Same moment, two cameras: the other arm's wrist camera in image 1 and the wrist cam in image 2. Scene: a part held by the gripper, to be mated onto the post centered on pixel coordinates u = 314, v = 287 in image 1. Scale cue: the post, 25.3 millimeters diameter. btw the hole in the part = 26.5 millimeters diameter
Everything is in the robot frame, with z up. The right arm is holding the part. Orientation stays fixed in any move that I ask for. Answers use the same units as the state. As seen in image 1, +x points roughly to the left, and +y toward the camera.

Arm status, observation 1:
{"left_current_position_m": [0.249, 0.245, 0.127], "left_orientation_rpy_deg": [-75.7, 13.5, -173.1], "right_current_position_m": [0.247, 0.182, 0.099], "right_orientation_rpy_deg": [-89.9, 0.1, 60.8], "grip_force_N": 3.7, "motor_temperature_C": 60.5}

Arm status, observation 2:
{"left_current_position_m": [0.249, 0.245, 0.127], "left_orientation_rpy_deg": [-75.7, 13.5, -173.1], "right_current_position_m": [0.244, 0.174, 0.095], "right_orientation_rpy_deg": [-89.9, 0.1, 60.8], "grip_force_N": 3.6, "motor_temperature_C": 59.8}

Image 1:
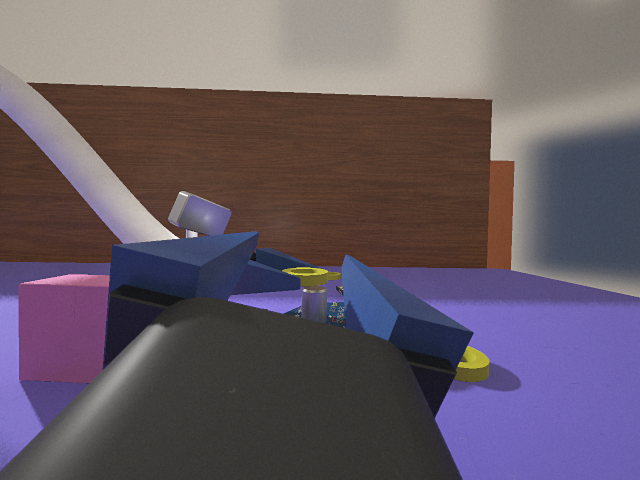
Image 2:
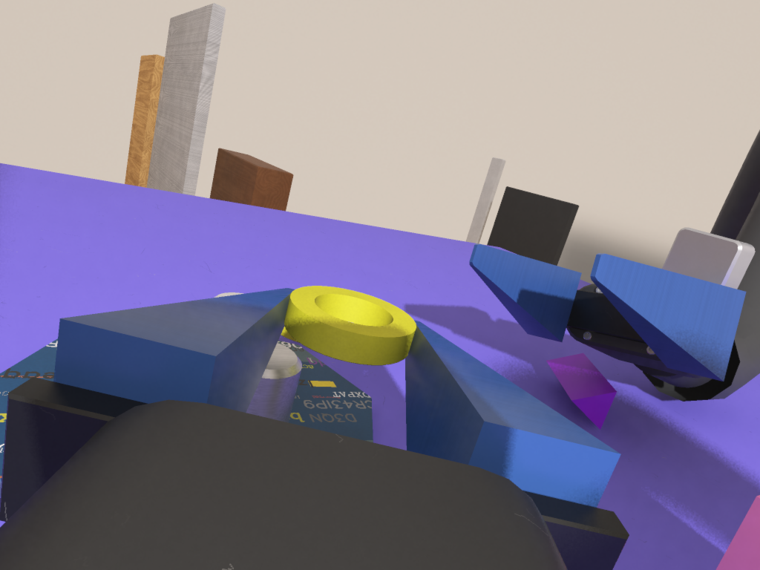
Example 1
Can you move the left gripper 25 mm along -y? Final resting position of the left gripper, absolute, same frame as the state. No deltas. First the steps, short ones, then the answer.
Now at [0.249, 0.245, 0.127]
Move by [0.000, -0.025, 0.000]
x: 0.249 + 0.000 = 0.249
y: 0.245 - 0.025 = 0.220
z: 0.127 + 0.000 = 0.127
Answer: [0.249, 0.220, 0.127]
